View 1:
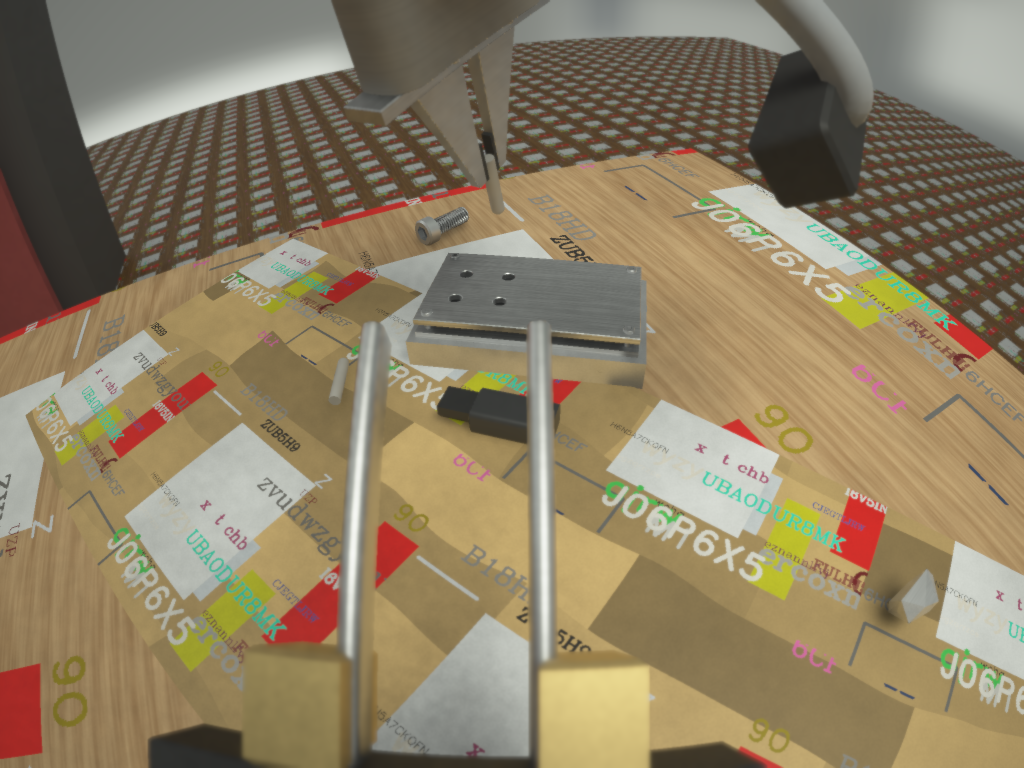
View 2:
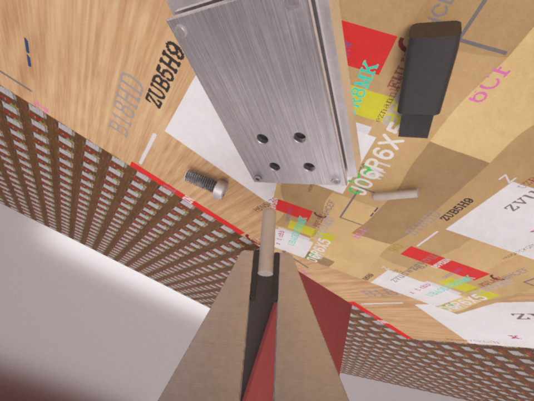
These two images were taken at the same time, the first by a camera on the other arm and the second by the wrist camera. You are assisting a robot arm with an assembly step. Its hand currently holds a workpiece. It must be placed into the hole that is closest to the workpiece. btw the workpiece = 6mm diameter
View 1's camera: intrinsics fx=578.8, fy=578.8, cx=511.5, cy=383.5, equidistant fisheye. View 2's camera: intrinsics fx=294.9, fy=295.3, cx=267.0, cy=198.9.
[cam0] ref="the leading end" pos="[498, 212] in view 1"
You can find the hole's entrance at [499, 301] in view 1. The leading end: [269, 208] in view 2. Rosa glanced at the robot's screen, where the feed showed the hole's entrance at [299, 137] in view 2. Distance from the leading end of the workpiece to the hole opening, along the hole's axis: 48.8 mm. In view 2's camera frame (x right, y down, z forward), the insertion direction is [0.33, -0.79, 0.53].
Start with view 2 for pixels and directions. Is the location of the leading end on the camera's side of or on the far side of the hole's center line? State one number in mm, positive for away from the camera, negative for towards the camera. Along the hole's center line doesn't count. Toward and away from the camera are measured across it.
-1.9
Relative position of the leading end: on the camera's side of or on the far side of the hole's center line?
Camera's side
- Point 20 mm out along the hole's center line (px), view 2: [288, 164]
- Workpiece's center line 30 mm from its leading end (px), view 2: [265, 272]
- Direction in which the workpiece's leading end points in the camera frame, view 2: [0.06, -0.81, 0.58]
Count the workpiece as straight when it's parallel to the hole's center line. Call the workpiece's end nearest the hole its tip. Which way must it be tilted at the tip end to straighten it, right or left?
right
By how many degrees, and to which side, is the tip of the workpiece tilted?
14.9° to the left
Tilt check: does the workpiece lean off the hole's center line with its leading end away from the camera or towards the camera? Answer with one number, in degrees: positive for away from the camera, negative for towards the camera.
4.6
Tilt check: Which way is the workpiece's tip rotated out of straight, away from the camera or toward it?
The tip is rotated 4.6° away from the camera.
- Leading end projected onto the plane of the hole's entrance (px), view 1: [503, 302]
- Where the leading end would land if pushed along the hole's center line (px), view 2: [299, 135]
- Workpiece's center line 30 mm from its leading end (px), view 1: [487, 158]
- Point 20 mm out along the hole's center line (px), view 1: [497, 266]
